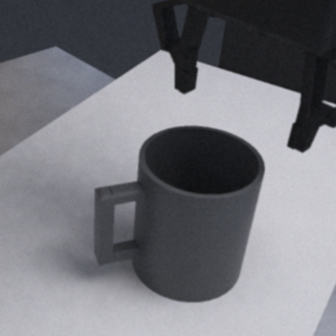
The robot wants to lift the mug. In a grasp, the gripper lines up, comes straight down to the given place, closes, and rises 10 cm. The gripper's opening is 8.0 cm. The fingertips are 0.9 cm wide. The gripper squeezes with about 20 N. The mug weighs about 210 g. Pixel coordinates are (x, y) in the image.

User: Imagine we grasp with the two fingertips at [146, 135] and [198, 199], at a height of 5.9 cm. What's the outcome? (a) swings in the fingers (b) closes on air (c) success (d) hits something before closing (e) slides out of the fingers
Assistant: c
